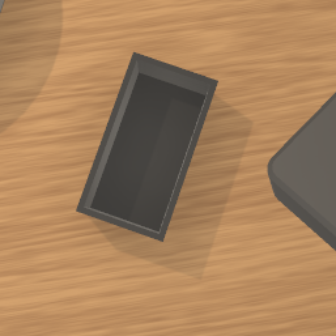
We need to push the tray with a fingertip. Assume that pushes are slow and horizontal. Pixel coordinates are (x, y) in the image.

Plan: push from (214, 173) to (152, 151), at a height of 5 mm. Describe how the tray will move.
It slides along with almost no turn.
